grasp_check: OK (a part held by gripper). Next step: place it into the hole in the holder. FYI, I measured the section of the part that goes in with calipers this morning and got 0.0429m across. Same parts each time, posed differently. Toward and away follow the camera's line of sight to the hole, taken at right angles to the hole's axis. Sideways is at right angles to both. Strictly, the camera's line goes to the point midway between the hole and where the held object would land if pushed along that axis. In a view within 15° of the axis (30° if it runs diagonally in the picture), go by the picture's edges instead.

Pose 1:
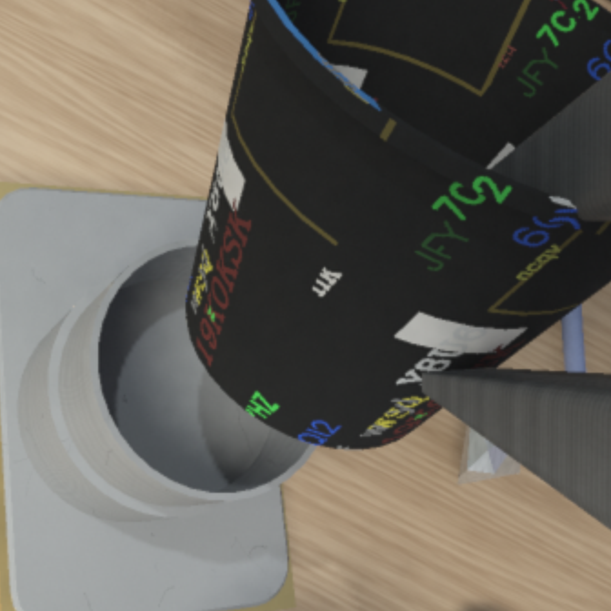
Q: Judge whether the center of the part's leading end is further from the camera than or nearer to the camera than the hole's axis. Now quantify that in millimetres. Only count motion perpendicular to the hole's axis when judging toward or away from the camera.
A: Further, 7.3 mm
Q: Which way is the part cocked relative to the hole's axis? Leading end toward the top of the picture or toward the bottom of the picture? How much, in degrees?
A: Down, 24.7°
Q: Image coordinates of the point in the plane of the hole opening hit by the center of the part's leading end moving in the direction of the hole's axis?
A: (257, 362)

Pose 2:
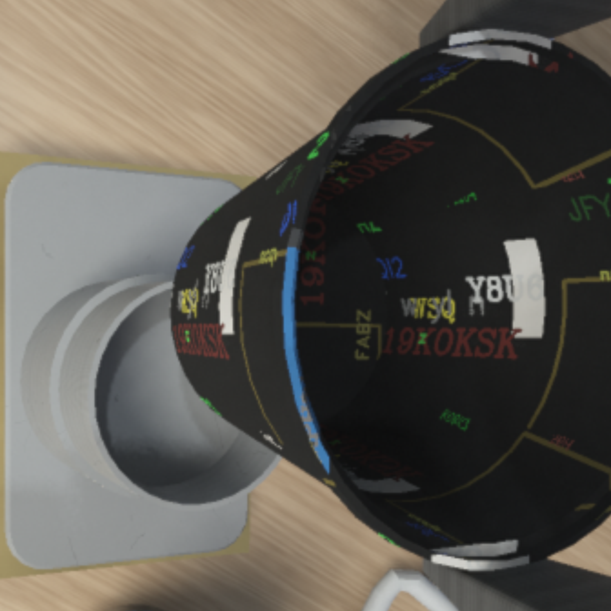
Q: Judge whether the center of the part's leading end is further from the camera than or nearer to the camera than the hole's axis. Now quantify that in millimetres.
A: Further, 1.9 mm
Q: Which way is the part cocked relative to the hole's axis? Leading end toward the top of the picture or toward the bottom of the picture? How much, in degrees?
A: Up, 0.2°
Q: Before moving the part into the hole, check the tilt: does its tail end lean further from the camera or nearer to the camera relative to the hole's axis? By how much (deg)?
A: Nearer, 0.5°
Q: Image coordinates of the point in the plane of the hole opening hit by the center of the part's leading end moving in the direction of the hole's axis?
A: (215, 314)

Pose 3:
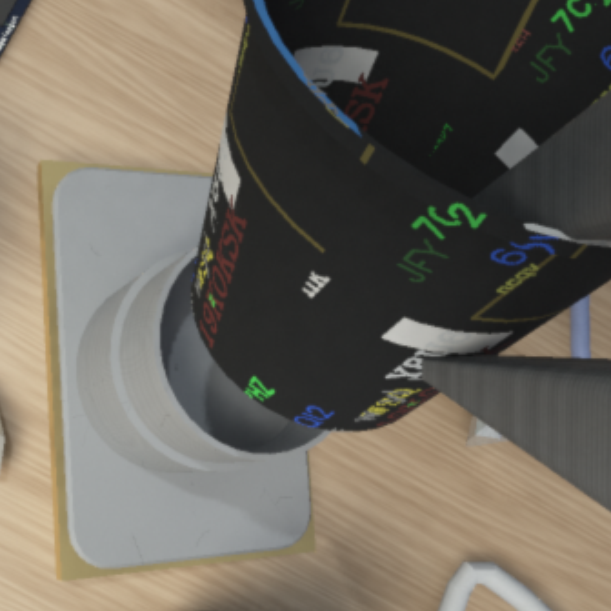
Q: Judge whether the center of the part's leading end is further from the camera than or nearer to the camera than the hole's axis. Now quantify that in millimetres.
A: Nearer, 7.1 mm
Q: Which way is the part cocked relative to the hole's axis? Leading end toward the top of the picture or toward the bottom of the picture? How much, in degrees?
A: Down, 25.4°
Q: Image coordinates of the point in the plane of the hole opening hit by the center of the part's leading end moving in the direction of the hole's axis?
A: (231, 346)

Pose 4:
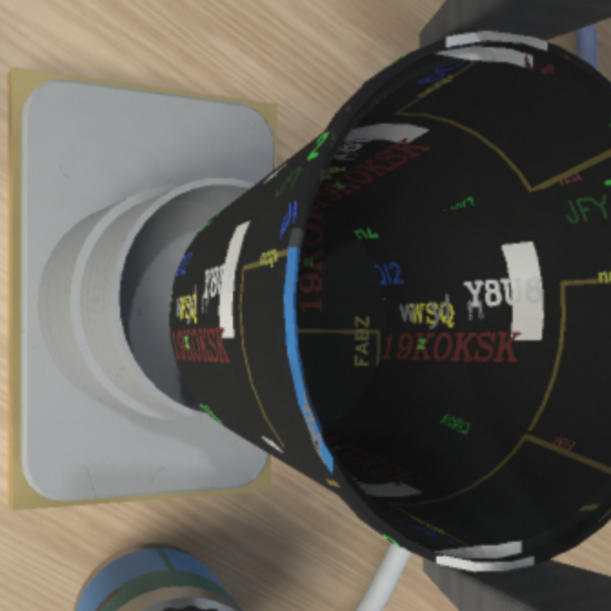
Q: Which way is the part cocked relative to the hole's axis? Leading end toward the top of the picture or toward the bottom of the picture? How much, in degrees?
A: Down, 0.9°
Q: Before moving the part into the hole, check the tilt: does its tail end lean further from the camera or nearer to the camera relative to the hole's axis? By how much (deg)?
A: 0.0°
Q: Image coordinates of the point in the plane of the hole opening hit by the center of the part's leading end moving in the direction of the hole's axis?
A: (228, 320)

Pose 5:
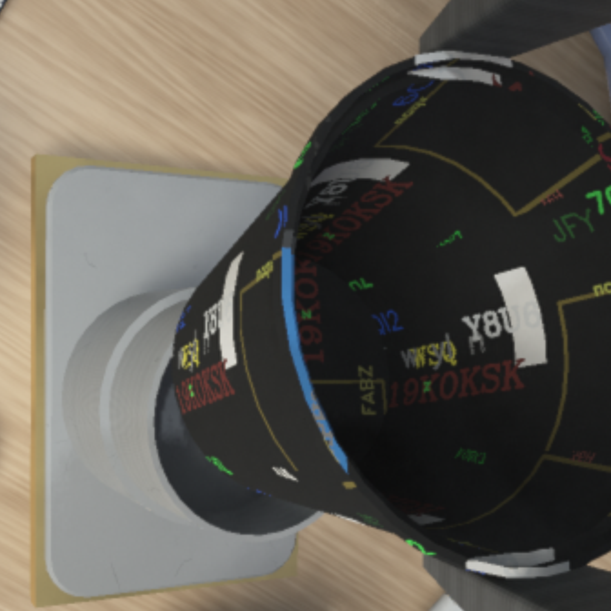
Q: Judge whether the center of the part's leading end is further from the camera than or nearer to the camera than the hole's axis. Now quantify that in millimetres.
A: Nearer, 4.4 mm
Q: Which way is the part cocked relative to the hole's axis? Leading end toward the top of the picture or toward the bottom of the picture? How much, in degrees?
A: Down, 11.0°
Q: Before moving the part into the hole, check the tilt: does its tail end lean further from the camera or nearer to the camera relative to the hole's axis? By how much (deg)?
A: Nearer, 2.0°
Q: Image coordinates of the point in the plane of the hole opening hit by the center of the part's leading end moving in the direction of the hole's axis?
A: (251, 368)

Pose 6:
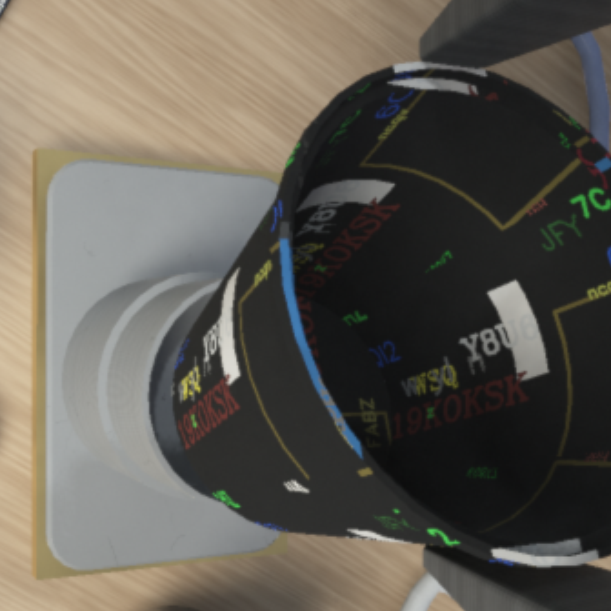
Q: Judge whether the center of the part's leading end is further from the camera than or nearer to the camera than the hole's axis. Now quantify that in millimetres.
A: Nearer, 6.0 mm
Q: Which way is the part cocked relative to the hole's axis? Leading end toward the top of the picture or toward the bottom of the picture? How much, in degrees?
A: Down, 18.8°
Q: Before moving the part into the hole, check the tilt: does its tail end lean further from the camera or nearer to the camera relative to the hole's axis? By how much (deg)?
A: Nearer, 3.0°
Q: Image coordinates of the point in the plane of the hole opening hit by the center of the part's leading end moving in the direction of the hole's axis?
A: (225, 395)
